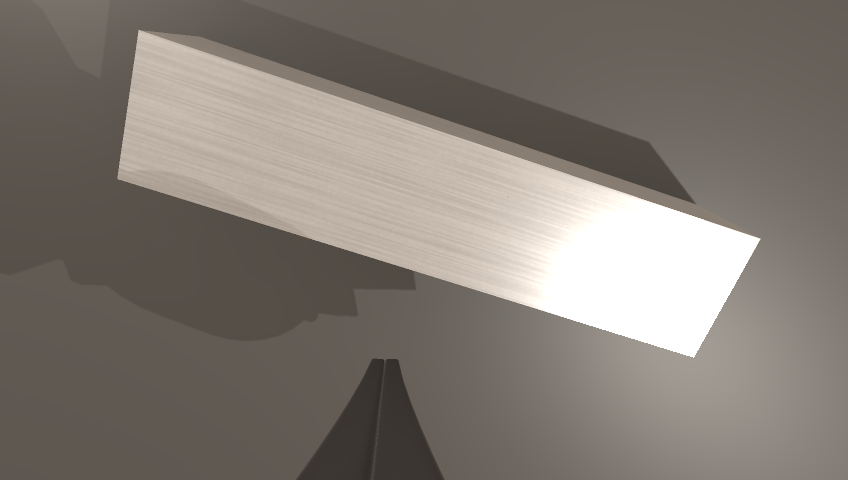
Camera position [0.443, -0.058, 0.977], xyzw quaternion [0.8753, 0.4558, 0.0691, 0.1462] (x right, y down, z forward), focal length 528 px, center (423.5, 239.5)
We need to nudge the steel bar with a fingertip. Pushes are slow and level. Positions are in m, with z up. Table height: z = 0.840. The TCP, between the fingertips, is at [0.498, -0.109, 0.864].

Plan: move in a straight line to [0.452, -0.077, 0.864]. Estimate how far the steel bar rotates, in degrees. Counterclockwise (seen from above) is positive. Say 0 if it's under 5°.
-24

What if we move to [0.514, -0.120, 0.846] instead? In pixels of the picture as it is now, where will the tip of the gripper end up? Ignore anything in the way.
[393, 399]

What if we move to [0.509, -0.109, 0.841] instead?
[414, 361]
